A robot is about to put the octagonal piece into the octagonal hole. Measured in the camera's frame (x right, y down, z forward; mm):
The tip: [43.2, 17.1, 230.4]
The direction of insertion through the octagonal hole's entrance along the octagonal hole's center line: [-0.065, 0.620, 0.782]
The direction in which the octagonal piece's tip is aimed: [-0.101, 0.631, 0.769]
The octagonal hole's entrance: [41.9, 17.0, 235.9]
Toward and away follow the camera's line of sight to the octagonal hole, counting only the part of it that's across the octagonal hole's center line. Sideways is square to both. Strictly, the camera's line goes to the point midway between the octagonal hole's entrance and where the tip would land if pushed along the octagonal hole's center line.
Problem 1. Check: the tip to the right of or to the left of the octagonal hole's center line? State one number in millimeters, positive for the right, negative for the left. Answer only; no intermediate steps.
2.3
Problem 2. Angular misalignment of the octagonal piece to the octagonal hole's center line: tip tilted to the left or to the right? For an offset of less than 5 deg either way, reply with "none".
none
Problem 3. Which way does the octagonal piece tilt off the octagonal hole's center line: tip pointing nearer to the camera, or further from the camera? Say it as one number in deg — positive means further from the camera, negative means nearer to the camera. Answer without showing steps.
-2
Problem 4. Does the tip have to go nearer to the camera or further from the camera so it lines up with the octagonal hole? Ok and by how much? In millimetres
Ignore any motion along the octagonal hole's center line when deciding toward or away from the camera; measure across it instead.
Further, 2.9 mm
